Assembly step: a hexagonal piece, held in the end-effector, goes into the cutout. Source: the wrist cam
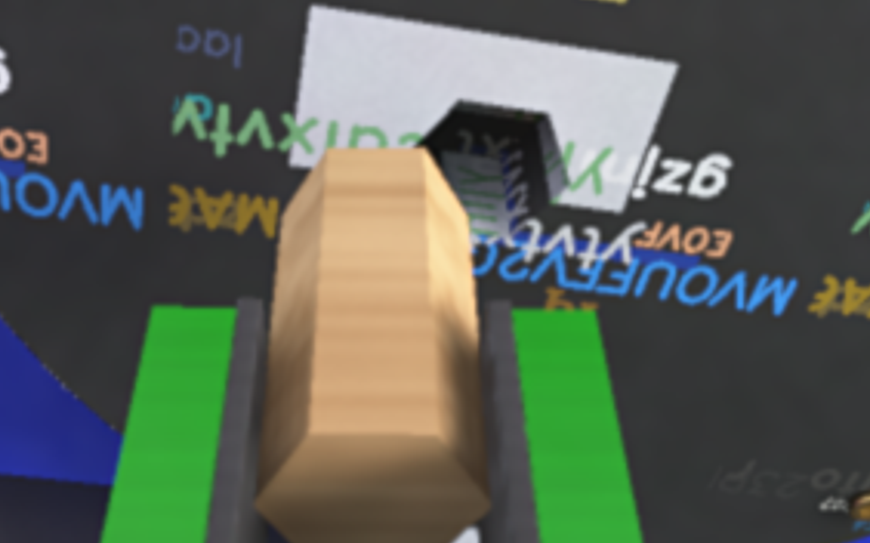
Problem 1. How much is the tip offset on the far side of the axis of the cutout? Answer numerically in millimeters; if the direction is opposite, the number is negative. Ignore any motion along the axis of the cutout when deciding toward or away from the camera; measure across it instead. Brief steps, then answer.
Tip at [375, 216], cutout at [486, 172]
Gap along the axis ≈ 9.2 mm
Pushed straight in, it lands at [375, 152]
Its miss has a component of 26.9 px toward the camera
Scale that way ≈ 9.8 px/mm
Offset = 26.9 / 9.8 = 2.7 mm
So: -2.7

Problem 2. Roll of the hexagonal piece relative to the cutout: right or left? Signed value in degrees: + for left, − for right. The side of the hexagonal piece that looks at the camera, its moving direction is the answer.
9

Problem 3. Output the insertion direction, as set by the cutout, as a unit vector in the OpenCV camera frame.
[0.00, -0.70, 0.72]

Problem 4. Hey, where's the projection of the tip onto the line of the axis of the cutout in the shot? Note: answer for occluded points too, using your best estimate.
[493, 236]
